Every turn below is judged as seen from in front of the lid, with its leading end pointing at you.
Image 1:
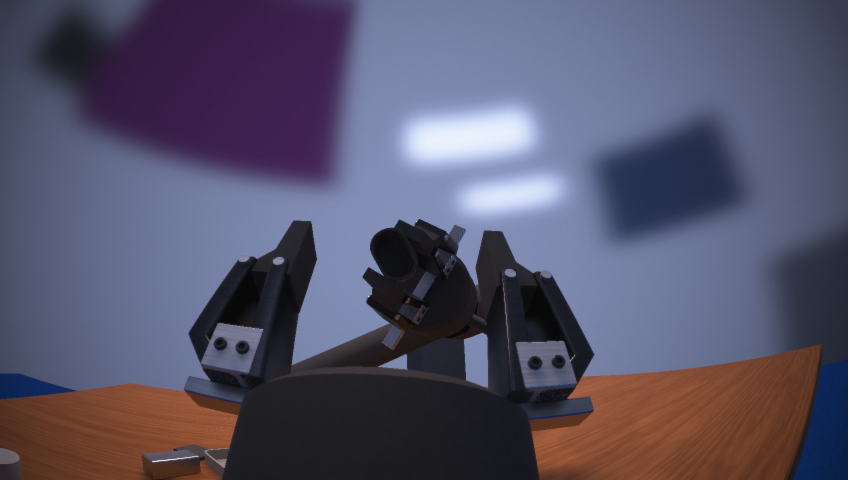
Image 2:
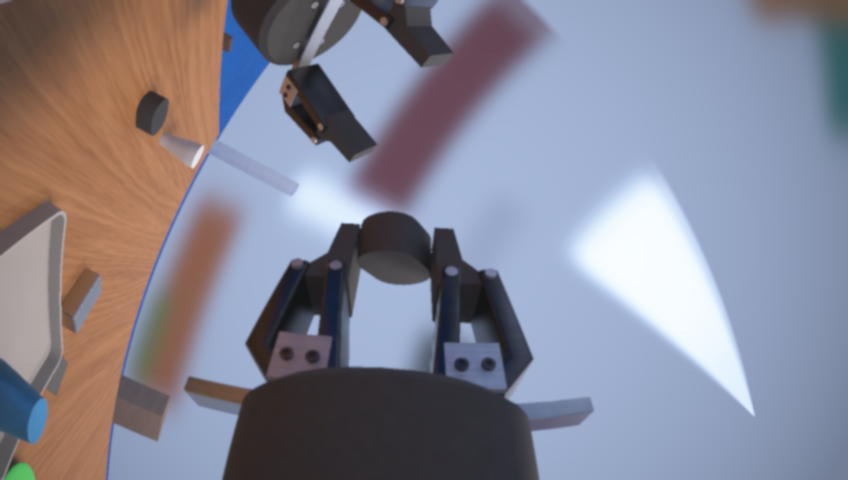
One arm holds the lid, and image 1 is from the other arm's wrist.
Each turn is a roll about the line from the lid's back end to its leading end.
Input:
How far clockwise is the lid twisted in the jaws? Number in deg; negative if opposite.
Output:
28
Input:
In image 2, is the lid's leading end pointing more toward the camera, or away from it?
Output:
away
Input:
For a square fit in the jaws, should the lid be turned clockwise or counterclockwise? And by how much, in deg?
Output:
counterclockwise, 28°
